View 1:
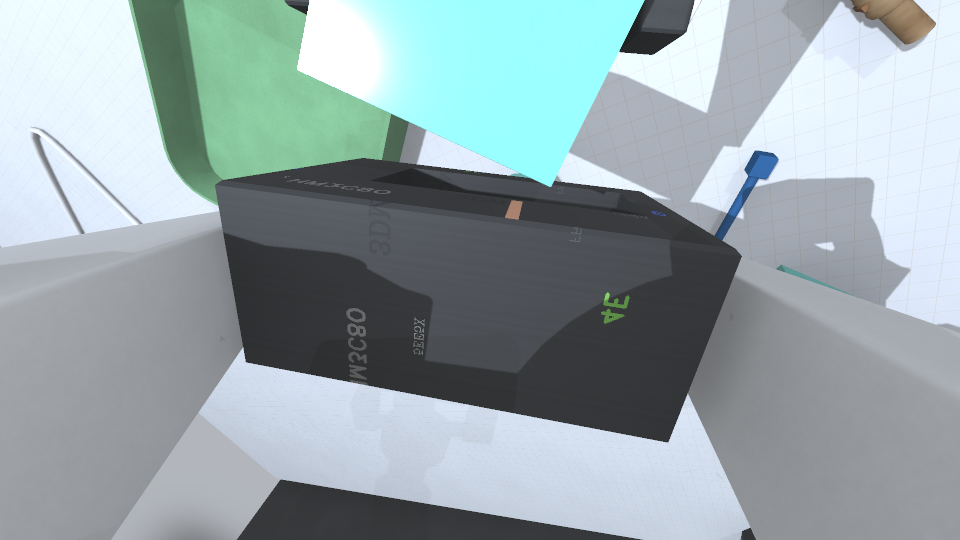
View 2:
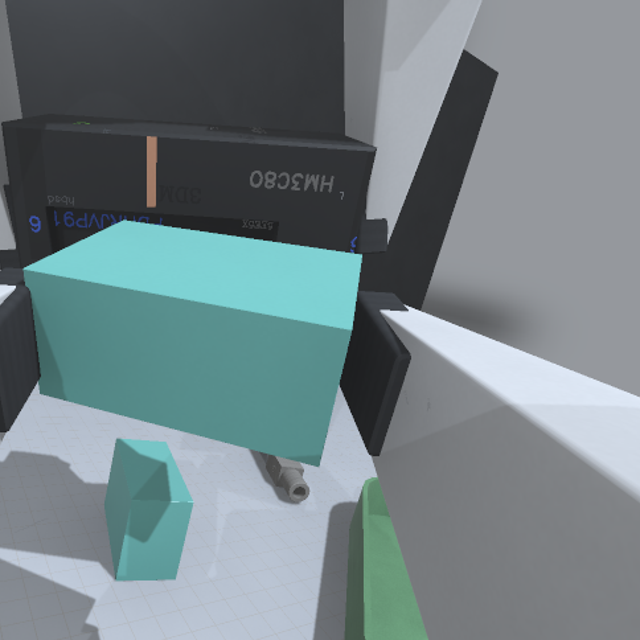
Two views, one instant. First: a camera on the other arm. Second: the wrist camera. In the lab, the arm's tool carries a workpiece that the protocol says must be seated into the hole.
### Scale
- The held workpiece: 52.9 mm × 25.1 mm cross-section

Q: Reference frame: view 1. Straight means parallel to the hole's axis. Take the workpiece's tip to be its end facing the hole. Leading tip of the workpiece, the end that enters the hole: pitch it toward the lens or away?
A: Toward the lens
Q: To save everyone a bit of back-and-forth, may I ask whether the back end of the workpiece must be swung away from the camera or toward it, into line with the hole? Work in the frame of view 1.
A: Away
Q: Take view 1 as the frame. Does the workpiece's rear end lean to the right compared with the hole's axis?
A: yes
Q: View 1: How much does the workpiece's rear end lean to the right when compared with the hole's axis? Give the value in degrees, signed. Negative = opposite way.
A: 17.2
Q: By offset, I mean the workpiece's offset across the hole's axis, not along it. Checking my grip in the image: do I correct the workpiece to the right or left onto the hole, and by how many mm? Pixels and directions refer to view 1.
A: Right, 16.5 mm
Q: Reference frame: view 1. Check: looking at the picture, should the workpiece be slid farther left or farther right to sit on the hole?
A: Farther right
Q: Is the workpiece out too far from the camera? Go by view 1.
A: Yes
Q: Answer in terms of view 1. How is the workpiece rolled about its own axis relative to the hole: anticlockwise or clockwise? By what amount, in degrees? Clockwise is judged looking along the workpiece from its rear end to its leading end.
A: anticlockwise, 0.3°
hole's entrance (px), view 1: (509, 187)
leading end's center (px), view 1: (440, 129)
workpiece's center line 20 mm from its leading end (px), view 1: (475, 31)
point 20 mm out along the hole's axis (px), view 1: (521, 90)
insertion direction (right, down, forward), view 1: [-0.10, 0.92, 0.37]
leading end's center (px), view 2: (230, 290)
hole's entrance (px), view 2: (161, 268)
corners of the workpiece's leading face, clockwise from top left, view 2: (123, 219), (362, 254), (337, 362), (126, 319)
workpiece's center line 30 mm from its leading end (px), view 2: (184, 348)
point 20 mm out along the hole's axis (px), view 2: (152, 300)
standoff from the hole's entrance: 10.8 mm
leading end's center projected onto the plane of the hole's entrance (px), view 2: (228, 274)
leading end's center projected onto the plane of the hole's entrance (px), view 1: (438, 178)
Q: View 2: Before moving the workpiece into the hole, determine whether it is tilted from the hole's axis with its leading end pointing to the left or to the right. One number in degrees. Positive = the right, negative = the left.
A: 17.4
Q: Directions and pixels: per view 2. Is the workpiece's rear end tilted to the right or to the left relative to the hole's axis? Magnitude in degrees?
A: left, 17.4°
